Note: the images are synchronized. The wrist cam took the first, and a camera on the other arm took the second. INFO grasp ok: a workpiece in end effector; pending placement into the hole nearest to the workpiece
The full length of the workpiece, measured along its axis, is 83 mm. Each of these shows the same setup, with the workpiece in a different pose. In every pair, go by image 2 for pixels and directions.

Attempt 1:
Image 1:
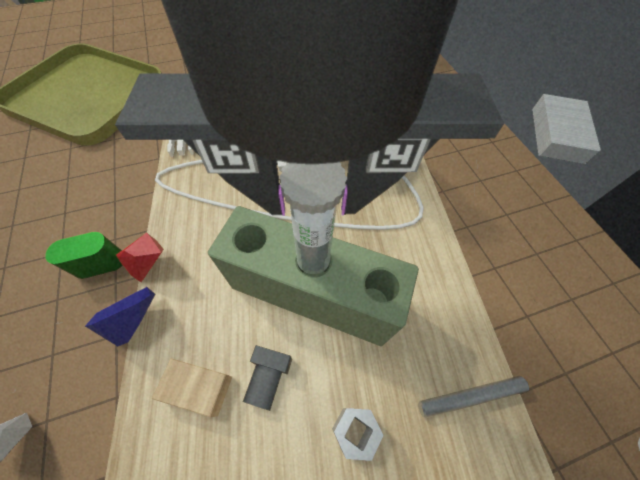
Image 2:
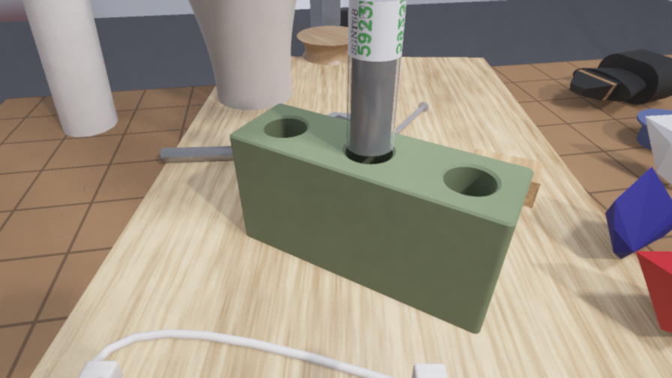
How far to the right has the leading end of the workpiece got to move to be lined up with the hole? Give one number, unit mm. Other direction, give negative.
-0.2
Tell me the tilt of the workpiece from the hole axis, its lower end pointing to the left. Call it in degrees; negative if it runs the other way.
0
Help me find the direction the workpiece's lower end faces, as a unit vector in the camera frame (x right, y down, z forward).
[0.00, 0.83, 0.55]

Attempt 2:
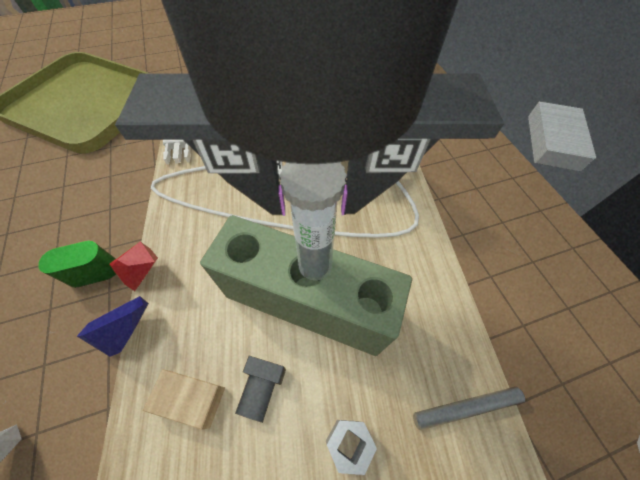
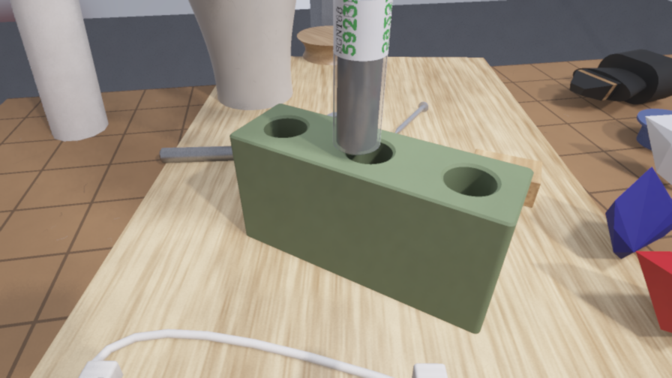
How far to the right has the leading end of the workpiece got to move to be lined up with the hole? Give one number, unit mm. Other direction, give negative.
5.8
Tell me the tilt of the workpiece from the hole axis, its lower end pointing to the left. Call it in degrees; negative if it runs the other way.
1
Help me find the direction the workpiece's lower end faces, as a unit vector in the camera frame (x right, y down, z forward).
[-0.01, 0.80, 0.60]
